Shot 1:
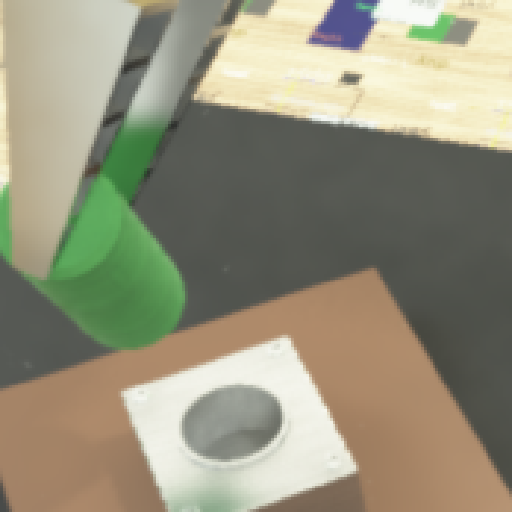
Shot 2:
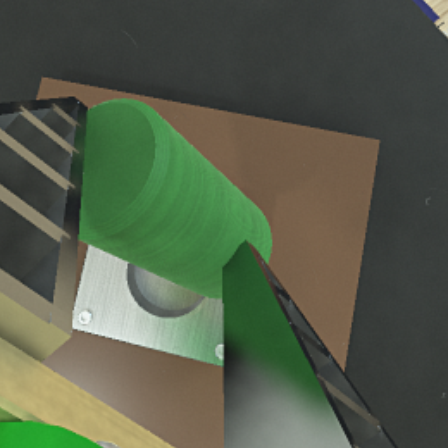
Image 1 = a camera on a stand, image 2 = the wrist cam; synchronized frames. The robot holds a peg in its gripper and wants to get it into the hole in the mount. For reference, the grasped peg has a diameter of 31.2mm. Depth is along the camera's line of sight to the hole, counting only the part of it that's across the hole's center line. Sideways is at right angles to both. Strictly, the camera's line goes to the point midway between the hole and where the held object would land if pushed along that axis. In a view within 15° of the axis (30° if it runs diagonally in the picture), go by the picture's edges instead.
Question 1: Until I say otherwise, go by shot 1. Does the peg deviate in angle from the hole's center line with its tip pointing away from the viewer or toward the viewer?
Away
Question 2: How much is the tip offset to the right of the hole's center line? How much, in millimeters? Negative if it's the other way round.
-16.6
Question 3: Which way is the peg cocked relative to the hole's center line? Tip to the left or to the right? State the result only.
Right
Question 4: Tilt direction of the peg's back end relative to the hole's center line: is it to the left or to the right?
Left
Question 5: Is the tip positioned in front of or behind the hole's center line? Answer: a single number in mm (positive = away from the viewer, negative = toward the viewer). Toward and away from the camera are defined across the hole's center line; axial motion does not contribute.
16.0
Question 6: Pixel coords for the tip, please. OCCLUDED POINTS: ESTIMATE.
[132, 300]
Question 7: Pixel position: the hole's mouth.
[232, 422]
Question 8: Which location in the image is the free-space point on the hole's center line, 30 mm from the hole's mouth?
[211, 354]
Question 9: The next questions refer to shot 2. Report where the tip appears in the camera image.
[223, 246]
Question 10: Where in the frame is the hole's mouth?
[168, 274]
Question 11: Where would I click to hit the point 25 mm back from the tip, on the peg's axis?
[186, 221]
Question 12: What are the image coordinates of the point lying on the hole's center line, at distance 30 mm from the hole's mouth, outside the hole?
[160, 281]
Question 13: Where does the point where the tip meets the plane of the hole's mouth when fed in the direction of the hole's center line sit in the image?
[220, 243]
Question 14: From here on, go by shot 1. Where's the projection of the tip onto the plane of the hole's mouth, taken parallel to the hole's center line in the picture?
[168, 402]
